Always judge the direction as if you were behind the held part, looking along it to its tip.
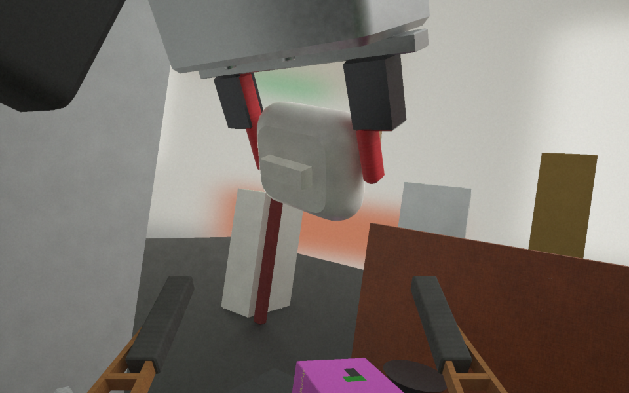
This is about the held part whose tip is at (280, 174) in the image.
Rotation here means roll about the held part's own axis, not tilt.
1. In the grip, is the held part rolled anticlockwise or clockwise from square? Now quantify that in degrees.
Anticlockwise, 9°
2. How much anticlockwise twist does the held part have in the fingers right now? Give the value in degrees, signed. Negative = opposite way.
9
